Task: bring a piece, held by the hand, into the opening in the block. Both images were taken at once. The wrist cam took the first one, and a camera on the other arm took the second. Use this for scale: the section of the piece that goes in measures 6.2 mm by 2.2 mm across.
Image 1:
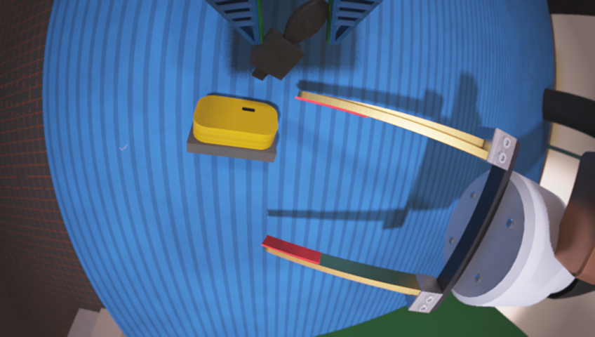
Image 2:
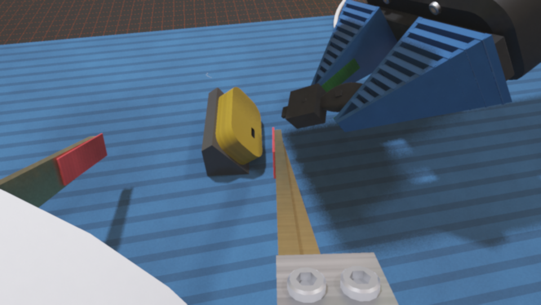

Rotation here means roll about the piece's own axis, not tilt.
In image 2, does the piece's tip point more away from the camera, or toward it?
Away
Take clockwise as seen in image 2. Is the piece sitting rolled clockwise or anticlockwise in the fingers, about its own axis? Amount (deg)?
15° anticlockwise
